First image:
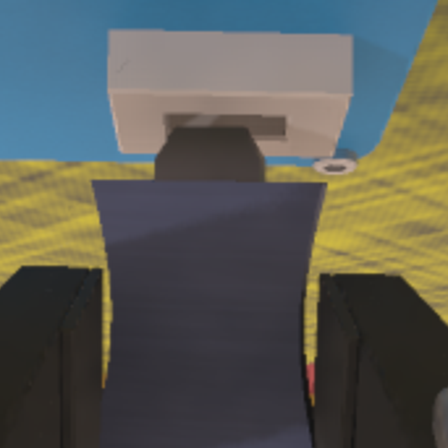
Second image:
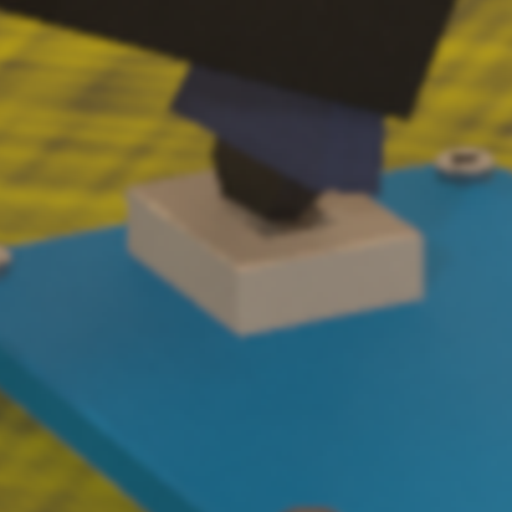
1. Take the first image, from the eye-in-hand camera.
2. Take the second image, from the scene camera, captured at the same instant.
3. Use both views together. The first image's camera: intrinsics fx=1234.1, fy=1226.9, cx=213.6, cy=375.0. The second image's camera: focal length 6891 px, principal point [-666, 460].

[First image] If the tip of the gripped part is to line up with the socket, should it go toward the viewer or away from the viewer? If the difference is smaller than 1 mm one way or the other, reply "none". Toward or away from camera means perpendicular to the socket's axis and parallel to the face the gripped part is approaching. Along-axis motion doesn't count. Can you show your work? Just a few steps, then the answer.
The first image: leading end at [211, 126], socket at [227, 127]
The second image: leading end at [257, 210], socket at [272, 208]
Let g be the gap along the axis, d the offset away from the first image's camera, and s the offset to the right in the first image
s ≈ -1.8 mm
In the first image it looks -0.1 mm out along the axis: 0.94 g + 0.35 d = -0.1
In the second image it looks -1.4 mm across the axis (right is positive): 0.9 d - 0.43 s = -1.4
Solving: g = 0.8 mm, d = -2.4 mm
Answer: Away
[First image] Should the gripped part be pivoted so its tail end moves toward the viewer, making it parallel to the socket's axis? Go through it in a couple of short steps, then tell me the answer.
If it were straight, the gripped part would be seen about 70° from end-on
It's seen about 88° from end-on
Its tail end leans 88 - 70 = 18° away from the viewer, so its leading end points toward the viewer
Answer: Yes
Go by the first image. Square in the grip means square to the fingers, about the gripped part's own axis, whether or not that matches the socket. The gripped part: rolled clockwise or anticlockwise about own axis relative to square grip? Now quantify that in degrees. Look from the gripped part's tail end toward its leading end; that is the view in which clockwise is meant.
Anticlockwise, 9 deg
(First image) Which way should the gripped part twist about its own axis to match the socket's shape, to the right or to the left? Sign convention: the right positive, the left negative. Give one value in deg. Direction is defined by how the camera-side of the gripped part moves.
9
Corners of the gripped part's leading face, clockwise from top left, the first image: [175, 125], [242, 126], [247, 127], [181, 127]
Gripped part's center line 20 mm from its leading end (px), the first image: [209, 308]
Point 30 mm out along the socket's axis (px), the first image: [222, 393]
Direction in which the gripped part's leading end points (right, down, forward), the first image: [0.02, -0.99, -0.16]
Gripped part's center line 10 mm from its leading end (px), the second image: [283, 112]
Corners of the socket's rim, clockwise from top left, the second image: [209, 193], [275, 180], [335, 222], [268, 236]
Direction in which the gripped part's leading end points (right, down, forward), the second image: [-0.22, 0.94, 0.28]
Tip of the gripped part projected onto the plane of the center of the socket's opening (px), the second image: [257, 218]
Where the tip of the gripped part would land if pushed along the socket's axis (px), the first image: [211, 119]
